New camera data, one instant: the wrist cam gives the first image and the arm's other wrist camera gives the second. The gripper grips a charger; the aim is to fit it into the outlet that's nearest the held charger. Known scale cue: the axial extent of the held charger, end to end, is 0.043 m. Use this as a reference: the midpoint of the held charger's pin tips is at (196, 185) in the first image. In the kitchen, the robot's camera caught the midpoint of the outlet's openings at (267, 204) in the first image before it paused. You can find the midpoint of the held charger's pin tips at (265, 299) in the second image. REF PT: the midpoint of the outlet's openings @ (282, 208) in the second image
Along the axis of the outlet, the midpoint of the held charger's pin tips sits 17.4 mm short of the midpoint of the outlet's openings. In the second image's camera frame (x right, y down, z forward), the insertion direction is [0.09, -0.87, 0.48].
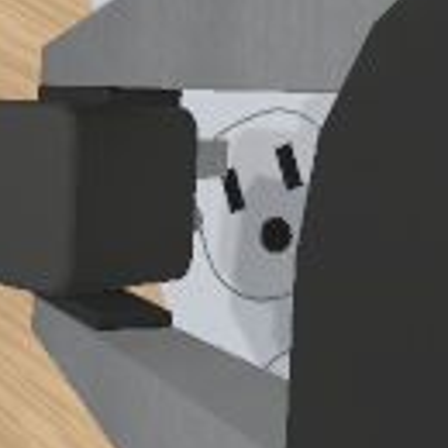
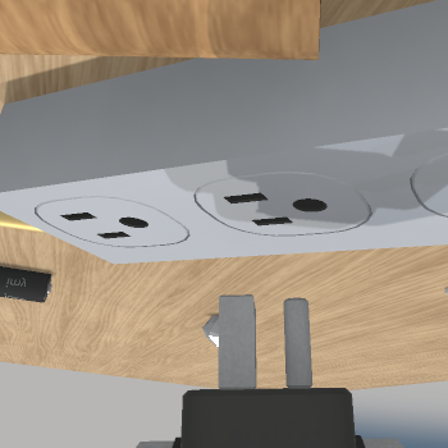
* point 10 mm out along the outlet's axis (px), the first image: (237, 202)
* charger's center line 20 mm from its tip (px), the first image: (114, 189)
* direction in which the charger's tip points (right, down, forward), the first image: [0.71, -0.02, 0.70]
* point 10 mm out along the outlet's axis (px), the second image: (279, 256)
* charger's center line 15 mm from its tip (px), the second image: (266, 385)
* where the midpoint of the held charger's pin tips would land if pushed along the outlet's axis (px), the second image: (271, 214)
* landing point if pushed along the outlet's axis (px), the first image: (250, 191)
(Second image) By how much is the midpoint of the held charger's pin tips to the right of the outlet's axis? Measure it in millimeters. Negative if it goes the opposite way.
-2.1
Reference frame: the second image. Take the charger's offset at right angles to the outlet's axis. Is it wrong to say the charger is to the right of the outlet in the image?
Yes
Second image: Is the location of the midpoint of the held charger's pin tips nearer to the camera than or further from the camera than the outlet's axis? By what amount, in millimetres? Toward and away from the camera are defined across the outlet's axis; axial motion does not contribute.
4.0 mm further
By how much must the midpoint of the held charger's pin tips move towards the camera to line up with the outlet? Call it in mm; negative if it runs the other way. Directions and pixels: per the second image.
4.0
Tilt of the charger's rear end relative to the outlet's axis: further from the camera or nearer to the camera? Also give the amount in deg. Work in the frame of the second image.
5 degrees further
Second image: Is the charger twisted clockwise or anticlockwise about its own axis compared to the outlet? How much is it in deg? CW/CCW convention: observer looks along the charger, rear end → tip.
25 degrees clockwise
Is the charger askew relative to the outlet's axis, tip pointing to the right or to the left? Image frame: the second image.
left
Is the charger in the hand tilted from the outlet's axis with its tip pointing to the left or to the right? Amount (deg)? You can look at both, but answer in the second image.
6 degrees left
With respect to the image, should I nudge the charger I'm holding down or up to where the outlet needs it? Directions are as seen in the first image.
down
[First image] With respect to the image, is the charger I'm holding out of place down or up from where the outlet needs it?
up
